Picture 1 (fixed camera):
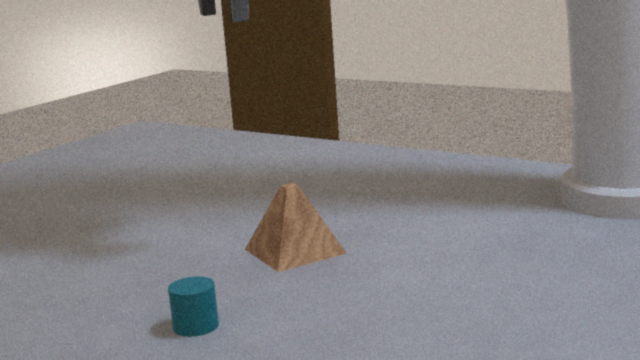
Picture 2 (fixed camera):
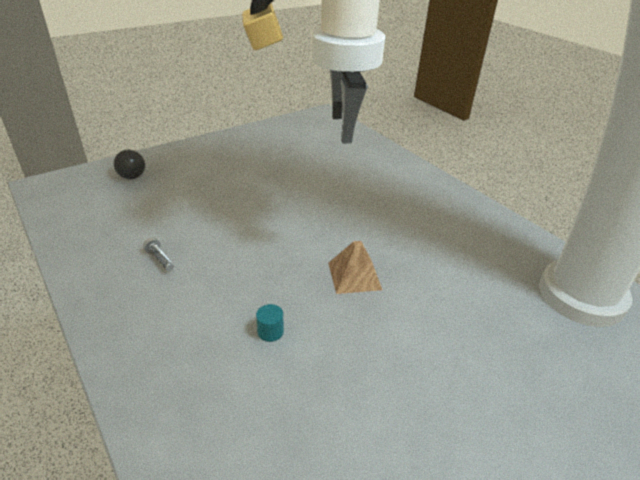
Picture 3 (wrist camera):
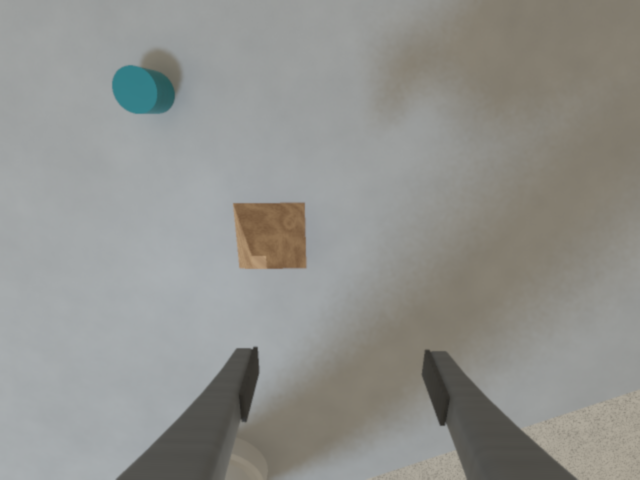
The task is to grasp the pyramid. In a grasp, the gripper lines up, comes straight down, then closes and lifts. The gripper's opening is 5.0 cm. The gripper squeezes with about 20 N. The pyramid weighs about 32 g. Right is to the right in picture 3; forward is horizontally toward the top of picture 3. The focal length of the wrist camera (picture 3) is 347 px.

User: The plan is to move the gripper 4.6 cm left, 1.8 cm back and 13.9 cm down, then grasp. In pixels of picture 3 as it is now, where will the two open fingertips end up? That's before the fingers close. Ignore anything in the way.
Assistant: (231, 248) and (302, 248)

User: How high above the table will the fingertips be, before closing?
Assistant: 2.1 cm

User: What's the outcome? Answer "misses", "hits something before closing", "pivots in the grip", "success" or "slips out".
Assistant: success

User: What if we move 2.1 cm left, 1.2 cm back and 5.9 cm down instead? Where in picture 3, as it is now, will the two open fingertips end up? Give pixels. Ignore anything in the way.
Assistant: (238, 298) and (343, 299)

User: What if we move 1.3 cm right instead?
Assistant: (301, 359) and (465, 362)

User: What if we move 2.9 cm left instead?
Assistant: (165, 358) and (328, 360)

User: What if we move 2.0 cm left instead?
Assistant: (194, 358) and (357, 361)

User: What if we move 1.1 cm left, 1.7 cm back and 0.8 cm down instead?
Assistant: (235, 384) and (380, 387)

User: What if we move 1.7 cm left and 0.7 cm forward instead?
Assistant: (202, 338) and (368, 341)

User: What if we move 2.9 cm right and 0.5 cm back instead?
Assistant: (352, 373) and (515, 376)

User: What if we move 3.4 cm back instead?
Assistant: (265, 440) and (412, 443)
